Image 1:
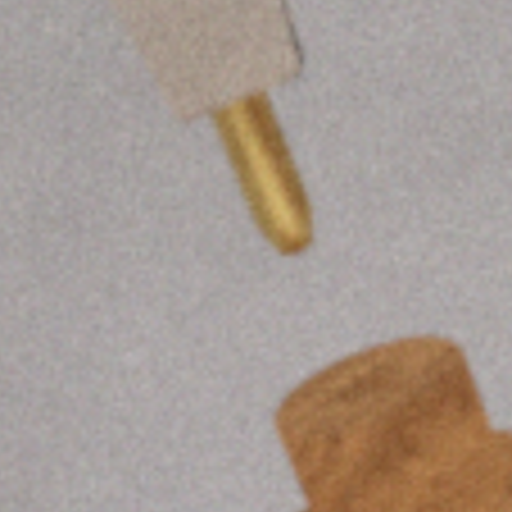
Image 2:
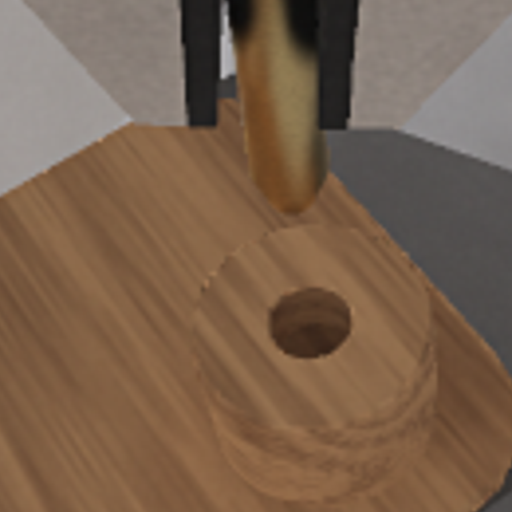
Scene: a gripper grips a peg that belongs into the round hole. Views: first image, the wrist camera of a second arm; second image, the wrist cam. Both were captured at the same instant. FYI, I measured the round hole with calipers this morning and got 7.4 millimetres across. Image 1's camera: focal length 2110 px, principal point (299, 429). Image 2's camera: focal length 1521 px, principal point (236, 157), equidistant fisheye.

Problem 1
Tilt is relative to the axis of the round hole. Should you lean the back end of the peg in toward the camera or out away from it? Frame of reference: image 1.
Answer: toward
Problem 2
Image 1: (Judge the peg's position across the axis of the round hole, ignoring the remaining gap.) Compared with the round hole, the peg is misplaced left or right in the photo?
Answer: Left
